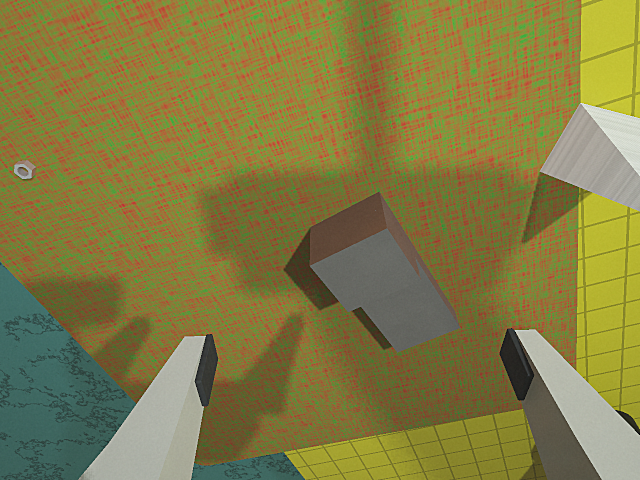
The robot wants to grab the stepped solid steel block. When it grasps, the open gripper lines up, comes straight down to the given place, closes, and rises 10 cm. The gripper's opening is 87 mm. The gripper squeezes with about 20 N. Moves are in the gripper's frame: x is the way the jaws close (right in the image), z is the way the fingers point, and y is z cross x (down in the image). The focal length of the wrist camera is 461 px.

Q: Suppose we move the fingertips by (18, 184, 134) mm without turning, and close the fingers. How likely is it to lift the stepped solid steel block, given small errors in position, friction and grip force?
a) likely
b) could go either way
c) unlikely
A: c
